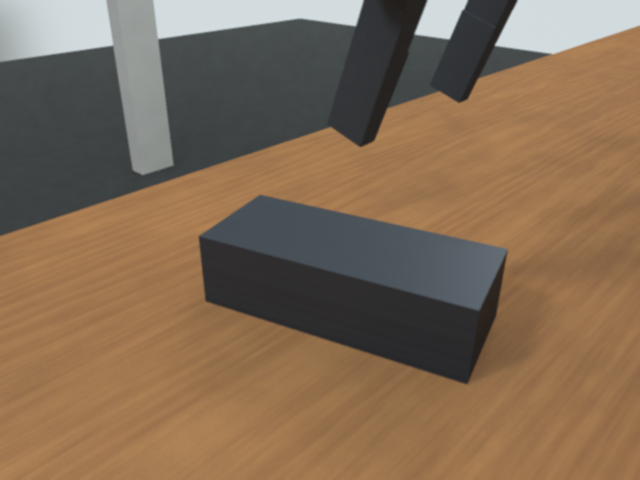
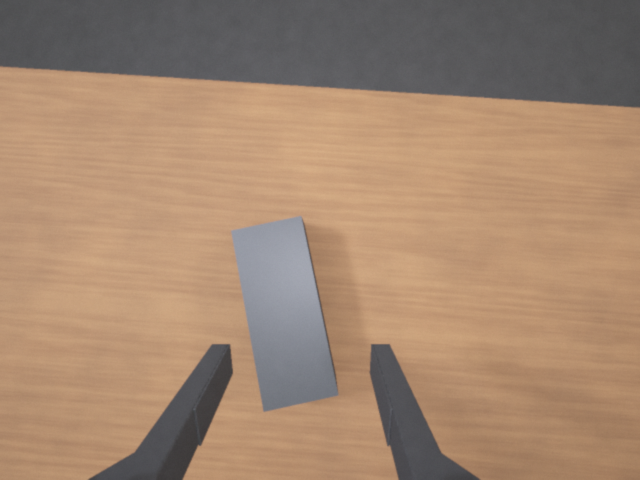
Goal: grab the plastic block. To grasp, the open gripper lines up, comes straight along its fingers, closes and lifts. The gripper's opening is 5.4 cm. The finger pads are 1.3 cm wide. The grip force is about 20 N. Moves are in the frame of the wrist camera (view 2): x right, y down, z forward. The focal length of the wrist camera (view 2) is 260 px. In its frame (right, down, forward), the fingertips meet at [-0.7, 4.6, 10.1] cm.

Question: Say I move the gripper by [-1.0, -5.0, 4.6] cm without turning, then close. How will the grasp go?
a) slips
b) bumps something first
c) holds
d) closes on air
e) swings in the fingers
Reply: d

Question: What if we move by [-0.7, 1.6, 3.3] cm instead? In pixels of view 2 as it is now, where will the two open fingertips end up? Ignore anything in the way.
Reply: [239, 361] and [344, 361]

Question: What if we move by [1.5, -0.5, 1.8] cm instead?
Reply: [278, 329] and [395, 329]

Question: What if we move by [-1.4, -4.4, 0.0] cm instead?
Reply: [194, 246] and [333, 246]

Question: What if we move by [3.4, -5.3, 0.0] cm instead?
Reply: [318, 222] and [456, 221]

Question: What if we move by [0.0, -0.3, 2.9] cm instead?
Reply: [251, 325] and [359, 325]

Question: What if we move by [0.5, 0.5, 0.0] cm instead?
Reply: [244, 372] and [383, 372]
